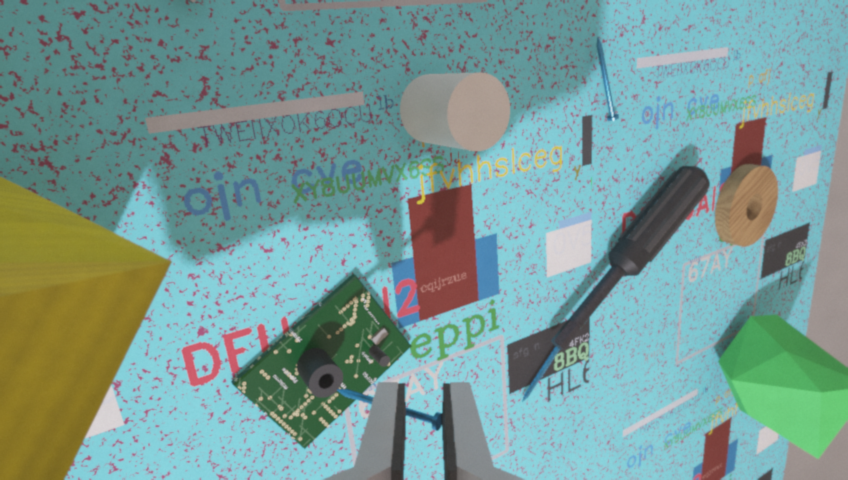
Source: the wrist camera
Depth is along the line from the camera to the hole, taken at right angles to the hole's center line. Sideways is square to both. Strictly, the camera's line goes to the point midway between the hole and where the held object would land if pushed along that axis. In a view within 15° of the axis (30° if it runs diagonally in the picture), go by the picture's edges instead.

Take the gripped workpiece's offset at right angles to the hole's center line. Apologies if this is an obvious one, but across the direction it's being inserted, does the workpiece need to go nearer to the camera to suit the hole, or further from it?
further
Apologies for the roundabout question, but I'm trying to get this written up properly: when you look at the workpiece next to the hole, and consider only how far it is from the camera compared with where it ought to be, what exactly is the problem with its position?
It's too close to the camera
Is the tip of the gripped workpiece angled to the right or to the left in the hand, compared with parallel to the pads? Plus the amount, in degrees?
Left, 61 degrees
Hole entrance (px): (326, 381)
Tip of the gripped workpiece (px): (337, 389)
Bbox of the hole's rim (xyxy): [318, 373, 334, 388]
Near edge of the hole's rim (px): (322, 375)
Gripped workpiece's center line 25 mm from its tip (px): (425, 417)
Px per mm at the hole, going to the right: 4.0
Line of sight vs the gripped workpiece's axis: 57 degrees
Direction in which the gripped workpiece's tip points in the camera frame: [-0.88, -0.12, 0.47]
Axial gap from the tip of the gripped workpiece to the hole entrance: 9 mm
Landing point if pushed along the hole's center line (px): (325, 374)
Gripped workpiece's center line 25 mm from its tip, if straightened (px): (380, 446)
